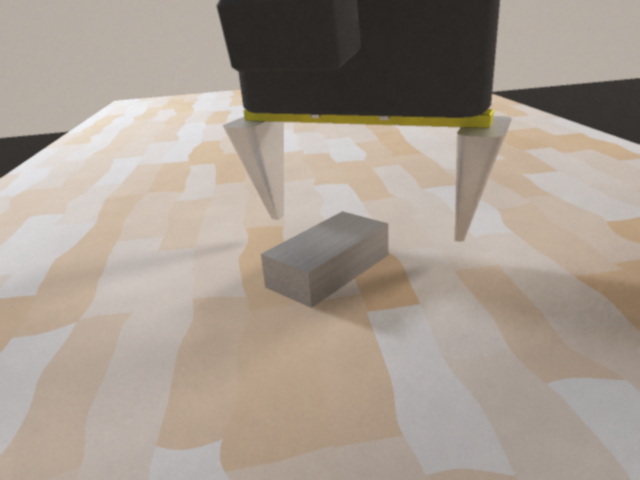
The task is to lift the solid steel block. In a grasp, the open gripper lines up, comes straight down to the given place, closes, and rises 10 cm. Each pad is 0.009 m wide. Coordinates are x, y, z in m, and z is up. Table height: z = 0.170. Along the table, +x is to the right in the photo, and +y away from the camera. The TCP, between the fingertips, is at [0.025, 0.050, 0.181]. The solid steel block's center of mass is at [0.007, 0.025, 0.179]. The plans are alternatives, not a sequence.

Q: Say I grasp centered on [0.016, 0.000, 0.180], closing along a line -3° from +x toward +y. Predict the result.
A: It slips out of the fingers as they lift.

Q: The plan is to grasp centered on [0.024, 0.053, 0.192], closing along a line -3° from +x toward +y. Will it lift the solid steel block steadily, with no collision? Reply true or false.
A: false

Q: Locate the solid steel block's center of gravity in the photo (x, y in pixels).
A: [328, 254]

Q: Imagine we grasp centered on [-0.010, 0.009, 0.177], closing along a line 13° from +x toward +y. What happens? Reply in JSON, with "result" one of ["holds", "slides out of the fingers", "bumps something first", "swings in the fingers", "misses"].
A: {"result": "slides out of the fingers"}
